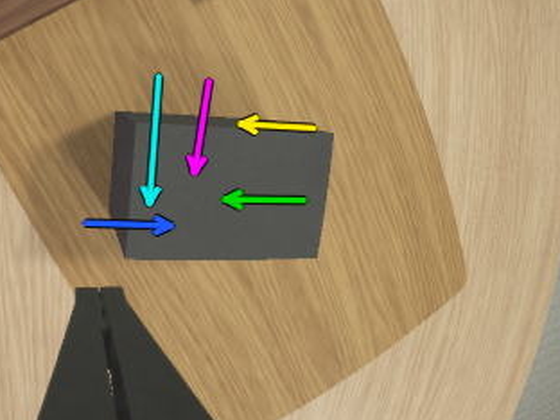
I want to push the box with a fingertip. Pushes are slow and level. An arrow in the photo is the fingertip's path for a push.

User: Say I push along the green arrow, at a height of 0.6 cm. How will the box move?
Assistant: It slides, and turns clockwise by about 10° (seen from above).
